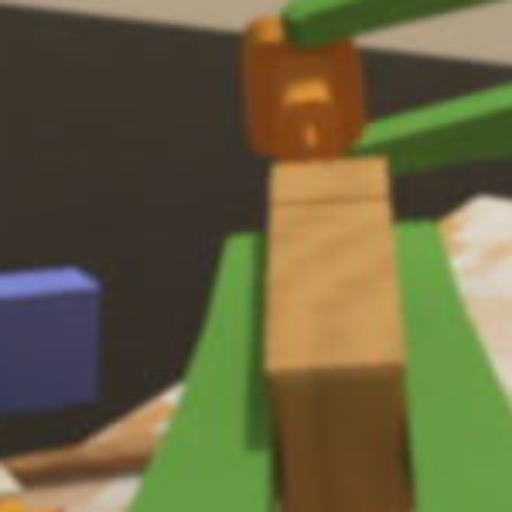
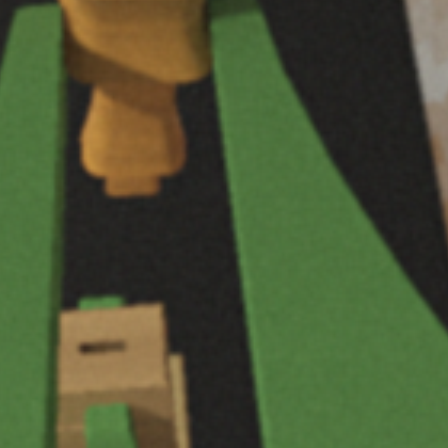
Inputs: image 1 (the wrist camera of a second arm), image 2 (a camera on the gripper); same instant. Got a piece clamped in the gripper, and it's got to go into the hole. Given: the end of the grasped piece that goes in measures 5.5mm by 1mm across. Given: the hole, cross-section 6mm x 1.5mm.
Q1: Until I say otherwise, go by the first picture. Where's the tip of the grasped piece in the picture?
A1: (312, 167)

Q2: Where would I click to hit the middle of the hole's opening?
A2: (334, 233)

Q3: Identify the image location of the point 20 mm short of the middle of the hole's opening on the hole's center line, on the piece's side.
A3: (331, 152)

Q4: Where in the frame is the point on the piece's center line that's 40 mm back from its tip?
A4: (301, 71)

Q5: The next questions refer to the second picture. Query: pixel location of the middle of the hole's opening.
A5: (103, 347)

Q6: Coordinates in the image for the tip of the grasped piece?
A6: (132, 190)

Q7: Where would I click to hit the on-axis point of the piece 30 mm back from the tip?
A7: (136, 12)

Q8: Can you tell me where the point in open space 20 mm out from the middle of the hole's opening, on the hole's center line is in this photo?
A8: (88, 260)

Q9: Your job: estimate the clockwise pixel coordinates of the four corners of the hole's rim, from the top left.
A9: (77, 343), (127, 339), (128, 351), (78, 354)

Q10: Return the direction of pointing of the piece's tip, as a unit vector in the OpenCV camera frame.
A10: [0.01, 0.71, 0.70]

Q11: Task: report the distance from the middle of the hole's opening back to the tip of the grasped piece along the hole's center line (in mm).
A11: 30 mm

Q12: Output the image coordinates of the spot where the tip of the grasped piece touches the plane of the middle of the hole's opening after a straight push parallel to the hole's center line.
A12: (149, 325)

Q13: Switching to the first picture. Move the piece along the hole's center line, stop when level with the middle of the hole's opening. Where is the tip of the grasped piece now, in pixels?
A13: (314, 289)

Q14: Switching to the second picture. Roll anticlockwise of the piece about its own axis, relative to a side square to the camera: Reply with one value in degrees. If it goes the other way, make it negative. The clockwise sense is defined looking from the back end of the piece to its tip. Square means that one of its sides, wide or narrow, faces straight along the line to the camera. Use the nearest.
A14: 4

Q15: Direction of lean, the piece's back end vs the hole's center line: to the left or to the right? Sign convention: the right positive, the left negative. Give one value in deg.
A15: 5

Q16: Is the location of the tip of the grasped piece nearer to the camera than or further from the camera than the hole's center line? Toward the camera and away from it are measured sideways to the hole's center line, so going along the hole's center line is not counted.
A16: Further

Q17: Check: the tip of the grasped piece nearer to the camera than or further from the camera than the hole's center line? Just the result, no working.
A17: Further

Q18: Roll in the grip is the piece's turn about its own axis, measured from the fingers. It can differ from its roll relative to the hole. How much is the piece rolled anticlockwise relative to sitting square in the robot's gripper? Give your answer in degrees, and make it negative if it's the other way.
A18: 0

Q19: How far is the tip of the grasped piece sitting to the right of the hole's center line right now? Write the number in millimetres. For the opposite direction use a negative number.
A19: 6

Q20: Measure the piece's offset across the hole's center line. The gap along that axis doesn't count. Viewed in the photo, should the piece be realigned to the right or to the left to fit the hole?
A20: Left
